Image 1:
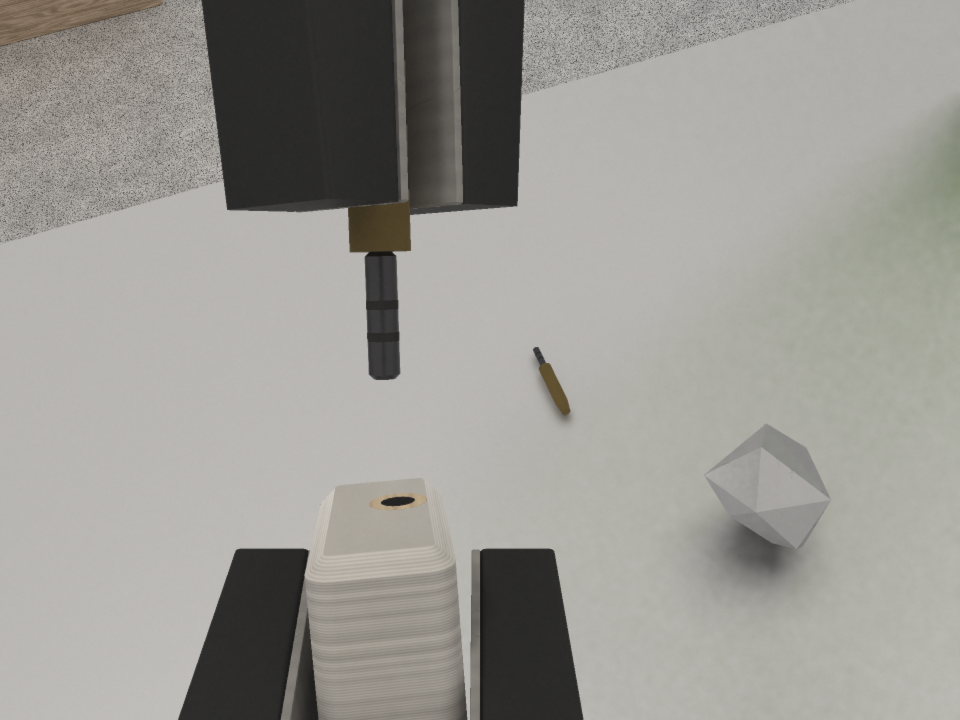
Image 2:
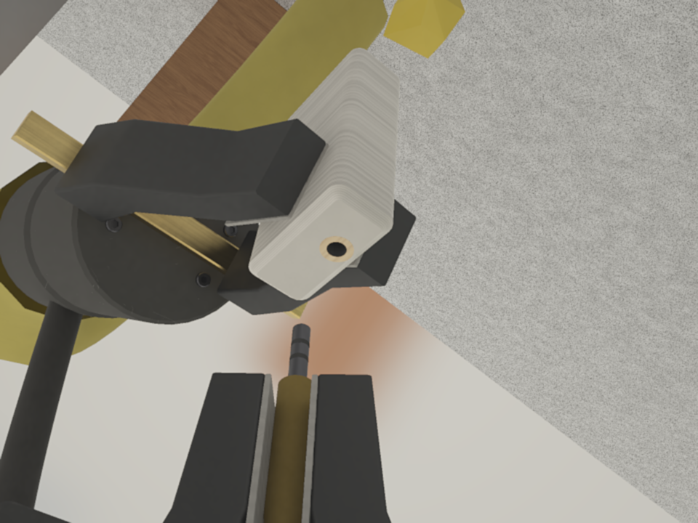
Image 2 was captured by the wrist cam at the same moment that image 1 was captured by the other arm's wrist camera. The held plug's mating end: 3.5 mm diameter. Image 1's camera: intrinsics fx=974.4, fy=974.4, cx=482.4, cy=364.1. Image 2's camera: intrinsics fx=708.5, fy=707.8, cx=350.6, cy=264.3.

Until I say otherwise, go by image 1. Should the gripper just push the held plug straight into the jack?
No. Swing the held plug's rear end 3° left and 2° closer to the camera, pivoting on its tip. Move the held plug 7.9 mm farther from the camera. Then guide it straight in.
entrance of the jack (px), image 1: (397, 501)
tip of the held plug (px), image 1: (384, 378)
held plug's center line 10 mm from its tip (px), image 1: (381, 288)
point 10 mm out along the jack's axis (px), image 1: (391, 420)
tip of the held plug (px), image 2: (301, 327)
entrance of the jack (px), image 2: (336, 249)
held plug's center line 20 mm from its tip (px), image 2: (294, 414)
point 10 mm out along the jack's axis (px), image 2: (331, 283)
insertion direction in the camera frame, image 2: [0.08, -0.68, 0.73]
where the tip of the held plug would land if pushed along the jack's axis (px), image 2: (311, 269)
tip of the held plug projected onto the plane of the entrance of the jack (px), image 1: (396, 521)
